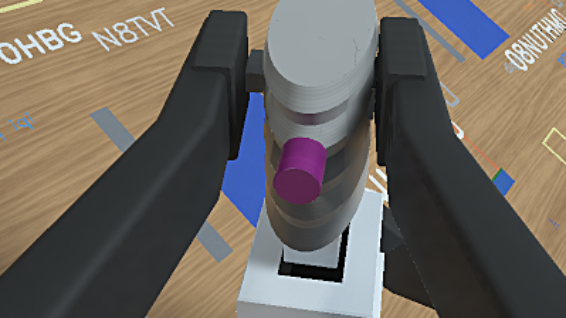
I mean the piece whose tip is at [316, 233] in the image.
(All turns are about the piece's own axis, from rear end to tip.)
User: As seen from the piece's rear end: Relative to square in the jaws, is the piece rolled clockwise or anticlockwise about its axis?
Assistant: clockwise
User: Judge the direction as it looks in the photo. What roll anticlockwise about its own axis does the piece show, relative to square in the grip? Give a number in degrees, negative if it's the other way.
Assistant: -6
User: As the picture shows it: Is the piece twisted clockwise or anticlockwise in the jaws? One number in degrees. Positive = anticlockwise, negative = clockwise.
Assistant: -6
